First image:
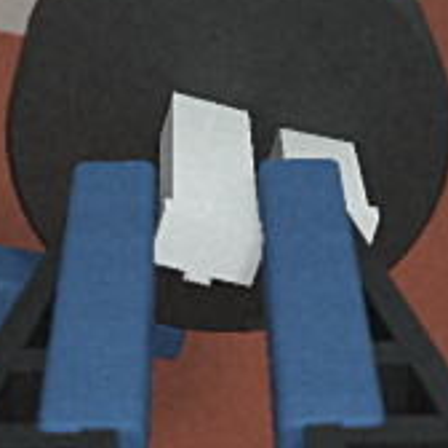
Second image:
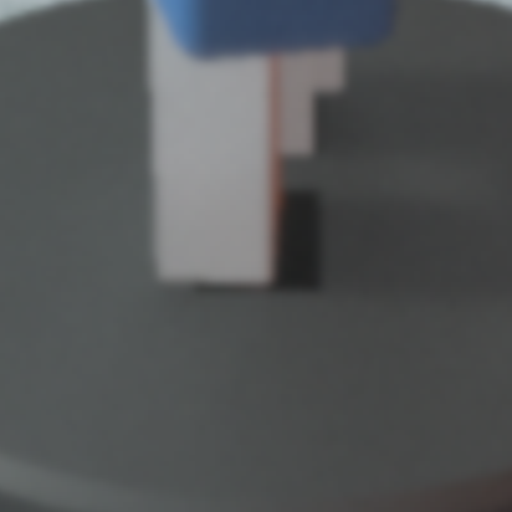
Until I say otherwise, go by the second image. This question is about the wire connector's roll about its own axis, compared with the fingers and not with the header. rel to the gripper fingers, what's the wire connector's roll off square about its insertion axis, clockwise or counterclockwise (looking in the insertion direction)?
clockwise
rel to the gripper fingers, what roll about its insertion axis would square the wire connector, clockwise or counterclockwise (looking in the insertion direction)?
counterclockwise
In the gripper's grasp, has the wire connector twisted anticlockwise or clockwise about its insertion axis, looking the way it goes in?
Clockwise
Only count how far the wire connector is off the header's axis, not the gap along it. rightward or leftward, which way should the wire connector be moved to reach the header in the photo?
rightward
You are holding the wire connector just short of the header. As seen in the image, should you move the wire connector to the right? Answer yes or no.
Yes
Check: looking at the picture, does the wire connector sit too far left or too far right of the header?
Too far left
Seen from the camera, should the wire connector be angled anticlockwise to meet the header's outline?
Yes
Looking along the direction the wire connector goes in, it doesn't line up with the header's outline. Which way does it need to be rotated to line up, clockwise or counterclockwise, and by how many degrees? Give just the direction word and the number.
counterclockwise 3
